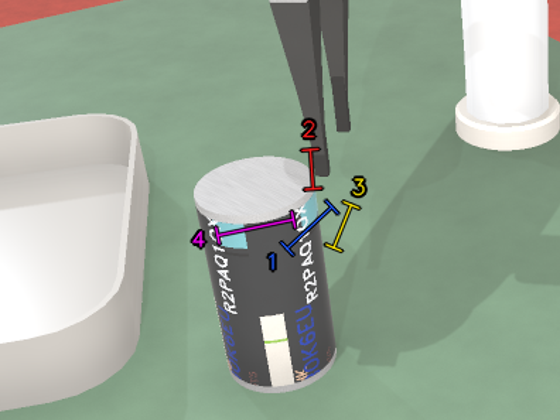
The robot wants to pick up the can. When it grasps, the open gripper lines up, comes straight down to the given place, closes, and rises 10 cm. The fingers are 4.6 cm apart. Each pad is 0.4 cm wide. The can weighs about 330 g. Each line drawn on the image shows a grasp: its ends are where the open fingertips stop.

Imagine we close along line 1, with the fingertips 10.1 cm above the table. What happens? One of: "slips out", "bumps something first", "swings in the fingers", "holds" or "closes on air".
slips out
